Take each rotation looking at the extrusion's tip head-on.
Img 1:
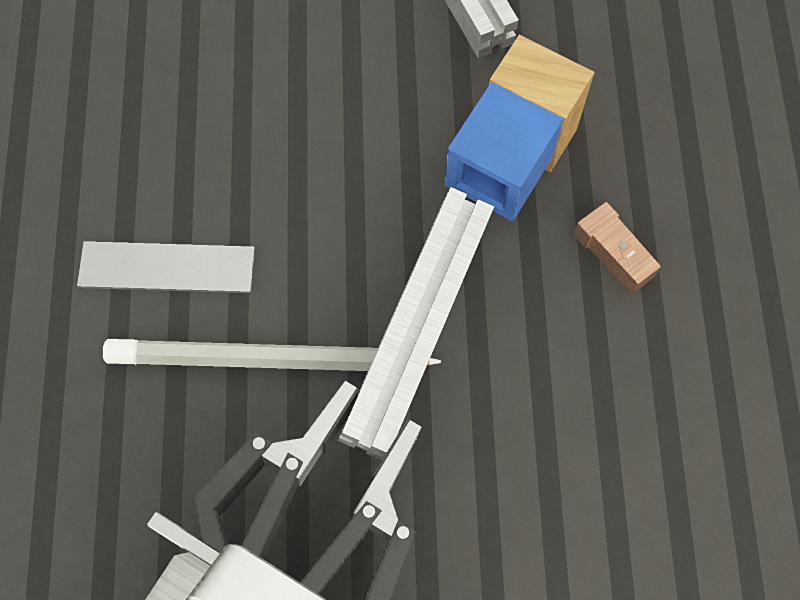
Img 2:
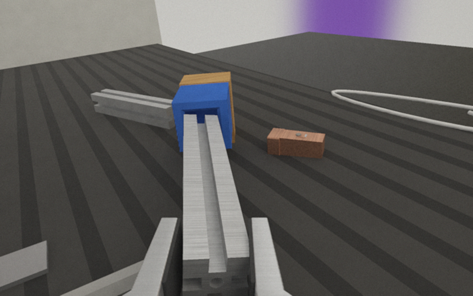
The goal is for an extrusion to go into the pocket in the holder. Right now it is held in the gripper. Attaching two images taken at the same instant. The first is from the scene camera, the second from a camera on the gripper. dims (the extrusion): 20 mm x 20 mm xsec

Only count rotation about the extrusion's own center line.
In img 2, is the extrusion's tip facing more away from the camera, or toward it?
Away
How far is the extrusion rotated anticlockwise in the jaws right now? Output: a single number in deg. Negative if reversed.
4.9
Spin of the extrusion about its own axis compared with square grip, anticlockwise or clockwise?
Anticlockwise
